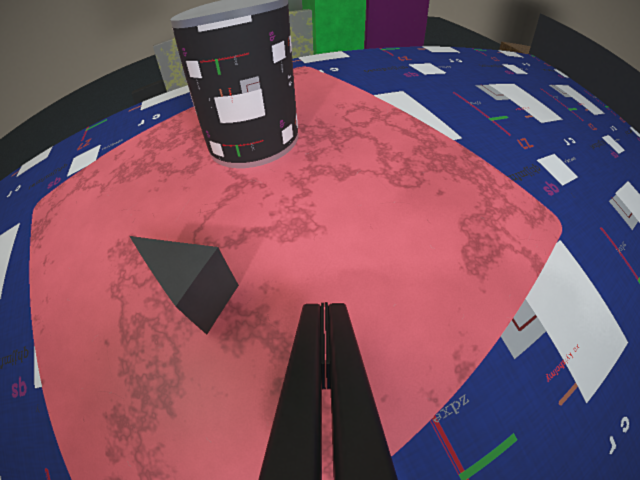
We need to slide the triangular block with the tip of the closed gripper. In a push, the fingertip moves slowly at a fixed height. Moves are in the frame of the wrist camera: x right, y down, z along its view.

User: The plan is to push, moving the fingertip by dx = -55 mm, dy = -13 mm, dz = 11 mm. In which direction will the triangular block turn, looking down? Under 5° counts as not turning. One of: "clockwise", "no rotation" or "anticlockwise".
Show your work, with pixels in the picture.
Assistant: The push goes from [324, 314] to [193, 272].
In the picture, it goes mostly left.
The center of mass is at [185, 280]. Projected to the push's height, it's at [174, 266].
The push's line passes through the center of mass.
Pushing left, through the center of mass, slides it with almost no turn.
Answer: no rotation

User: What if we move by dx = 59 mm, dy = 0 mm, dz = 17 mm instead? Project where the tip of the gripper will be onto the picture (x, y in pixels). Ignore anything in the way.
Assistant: [452, 300]

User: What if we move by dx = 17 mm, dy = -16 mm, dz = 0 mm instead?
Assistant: [371, 271]

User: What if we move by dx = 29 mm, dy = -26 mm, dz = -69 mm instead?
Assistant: [526, 249]
